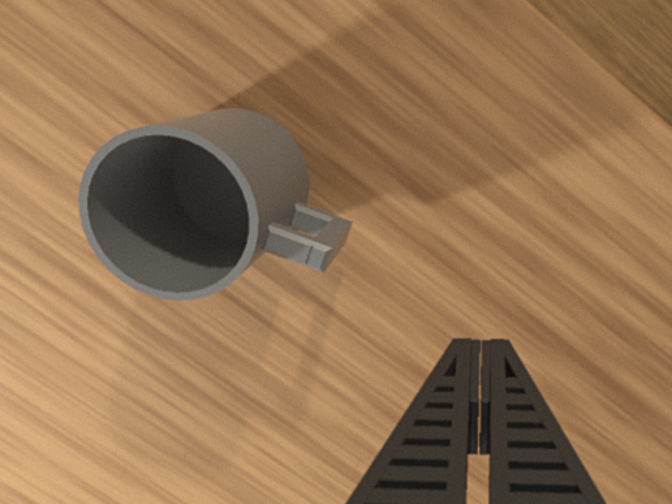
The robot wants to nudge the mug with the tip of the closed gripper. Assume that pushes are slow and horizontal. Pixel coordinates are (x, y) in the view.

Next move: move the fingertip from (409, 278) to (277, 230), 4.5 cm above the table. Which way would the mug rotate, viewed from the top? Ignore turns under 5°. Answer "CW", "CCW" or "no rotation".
no rotation
